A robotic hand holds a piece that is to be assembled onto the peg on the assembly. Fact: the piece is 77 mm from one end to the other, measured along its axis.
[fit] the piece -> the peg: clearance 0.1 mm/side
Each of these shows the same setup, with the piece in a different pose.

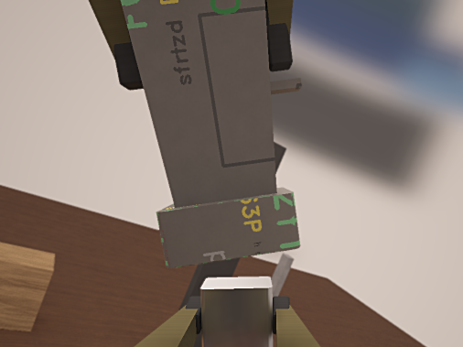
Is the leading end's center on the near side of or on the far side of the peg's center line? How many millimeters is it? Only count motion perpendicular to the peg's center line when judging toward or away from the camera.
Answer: Near side, 18.5 mm
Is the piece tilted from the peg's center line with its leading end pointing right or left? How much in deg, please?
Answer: Right, 8°
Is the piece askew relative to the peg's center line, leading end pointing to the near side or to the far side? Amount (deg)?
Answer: Far side, 4°
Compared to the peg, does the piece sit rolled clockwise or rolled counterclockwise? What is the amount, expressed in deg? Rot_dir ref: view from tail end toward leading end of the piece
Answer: Counterclockwise, 1°
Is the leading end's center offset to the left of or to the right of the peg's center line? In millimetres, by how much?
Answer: Left, 0.5 mm

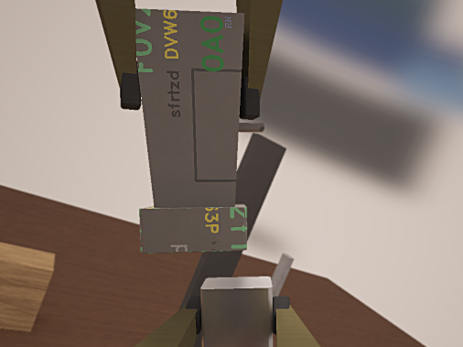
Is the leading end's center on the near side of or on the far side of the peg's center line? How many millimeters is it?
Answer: Far side, 10.4 mm
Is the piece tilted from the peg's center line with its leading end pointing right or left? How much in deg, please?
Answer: 0°
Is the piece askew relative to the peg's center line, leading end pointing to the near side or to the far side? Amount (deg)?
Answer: Far side, 1°
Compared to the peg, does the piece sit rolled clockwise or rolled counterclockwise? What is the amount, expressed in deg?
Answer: Counterclockwise, 3°
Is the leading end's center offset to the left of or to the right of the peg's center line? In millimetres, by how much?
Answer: Left, 13.4 mm

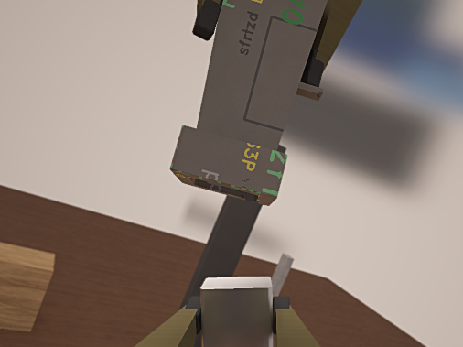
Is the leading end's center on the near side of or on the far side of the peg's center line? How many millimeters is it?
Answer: Far side, 3.9 mm
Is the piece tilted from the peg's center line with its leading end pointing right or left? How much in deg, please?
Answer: Left, 16°
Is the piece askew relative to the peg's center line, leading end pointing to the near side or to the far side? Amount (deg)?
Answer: Near side, 7°
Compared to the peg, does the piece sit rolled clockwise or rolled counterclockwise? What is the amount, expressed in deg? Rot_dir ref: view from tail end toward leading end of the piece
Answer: Counterclockwise, 2°
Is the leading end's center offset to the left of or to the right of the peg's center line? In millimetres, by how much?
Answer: Left, 3.7 mm

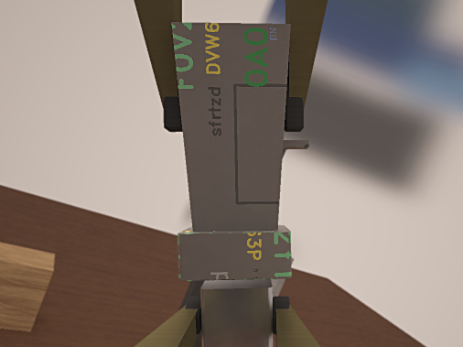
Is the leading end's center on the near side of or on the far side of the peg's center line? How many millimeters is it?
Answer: 0.0 mm
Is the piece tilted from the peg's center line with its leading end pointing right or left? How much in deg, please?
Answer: 0°
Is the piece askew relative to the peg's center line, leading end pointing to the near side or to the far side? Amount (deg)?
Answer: 0°
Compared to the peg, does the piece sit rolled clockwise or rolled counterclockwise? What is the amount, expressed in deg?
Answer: 0°
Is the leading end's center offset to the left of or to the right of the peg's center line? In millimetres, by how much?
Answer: 0.0 mm

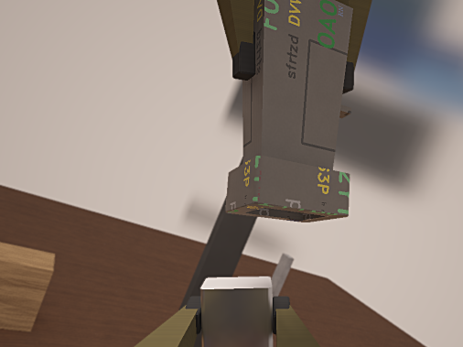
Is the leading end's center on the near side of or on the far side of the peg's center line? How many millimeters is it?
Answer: Far side, 1.0 mm
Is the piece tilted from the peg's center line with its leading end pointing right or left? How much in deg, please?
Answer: Left, 4°
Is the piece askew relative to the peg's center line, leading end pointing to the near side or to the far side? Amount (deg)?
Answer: Near side, 11°
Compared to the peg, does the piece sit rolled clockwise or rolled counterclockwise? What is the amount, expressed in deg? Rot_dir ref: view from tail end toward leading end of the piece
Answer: Counterclockwise, 23°
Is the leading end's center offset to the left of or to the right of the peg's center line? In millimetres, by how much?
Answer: Right, 16.4 mm

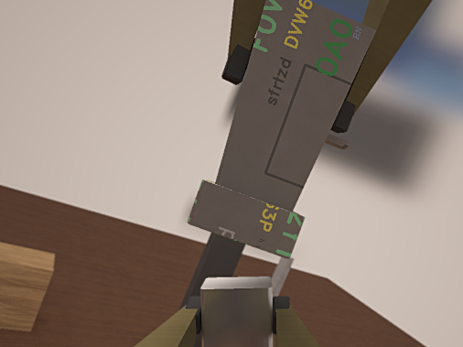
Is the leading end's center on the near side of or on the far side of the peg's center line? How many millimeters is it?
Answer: Far side, 3.6 mm
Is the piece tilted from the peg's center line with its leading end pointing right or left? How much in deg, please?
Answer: Left, 21°
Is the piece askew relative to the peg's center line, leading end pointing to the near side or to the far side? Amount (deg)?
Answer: Far side, 2°
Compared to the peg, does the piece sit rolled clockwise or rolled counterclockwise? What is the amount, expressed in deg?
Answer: Counterclockwise, 3°
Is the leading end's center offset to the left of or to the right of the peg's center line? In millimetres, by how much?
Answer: Right, 0.8 mm
